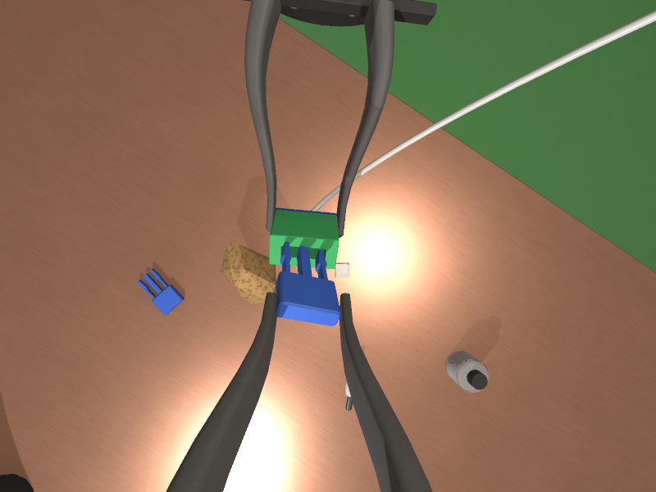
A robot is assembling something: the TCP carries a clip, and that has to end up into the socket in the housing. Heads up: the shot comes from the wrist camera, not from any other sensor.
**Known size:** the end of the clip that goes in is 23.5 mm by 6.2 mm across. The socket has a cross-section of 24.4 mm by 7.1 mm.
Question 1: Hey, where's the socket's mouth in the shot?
(303,252)
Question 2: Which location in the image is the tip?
(302,250)
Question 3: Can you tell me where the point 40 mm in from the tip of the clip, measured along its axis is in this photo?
(307,301)
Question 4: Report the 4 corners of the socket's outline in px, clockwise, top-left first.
(281,245), (326,249), (325,259), (280,256)
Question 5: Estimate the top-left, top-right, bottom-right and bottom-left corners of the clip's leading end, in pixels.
(284,241), (323,249), (319,259), (281,250)
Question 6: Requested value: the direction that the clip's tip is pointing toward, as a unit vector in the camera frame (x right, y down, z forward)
[-0.11, -0.56, 0.82]
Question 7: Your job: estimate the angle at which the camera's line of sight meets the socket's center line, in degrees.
35 deg
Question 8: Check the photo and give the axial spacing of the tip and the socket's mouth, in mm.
1.2 mm
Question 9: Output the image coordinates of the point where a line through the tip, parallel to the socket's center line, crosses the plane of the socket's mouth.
(302,249)
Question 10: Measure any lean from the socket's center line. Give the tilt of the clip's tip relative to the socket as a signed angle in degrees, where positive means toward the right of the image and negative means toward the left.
-5°
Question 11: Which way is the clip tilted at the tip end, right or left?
Left
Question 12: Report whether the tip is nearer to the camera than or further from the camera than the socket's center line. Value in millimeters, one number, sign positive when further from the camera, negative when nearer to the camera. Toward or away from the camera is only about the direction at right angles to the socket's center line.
-2.4
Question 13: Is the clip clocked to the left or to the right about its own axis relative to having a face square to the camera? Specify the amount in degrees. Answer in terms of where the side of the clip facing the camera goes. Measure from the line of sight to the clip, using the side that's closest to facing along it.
right, 22 deg
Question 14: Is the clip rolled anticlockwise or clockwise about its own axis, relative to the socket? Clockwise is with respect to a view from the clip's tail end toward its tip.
clockwise
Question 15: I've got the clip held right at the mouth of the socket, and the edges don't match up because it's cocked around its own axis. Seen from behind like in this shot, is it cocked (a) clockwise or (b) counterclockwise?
a
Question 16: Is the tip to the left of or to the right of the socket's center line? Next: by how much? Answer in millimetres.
left, 0.6 mm
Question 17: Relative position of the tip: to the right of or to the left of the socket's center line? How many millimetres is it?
left, 0.6 mm
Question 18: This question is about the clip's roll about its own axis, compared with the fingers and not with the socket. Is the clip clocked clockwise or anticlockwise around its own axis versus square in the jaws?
clockwise
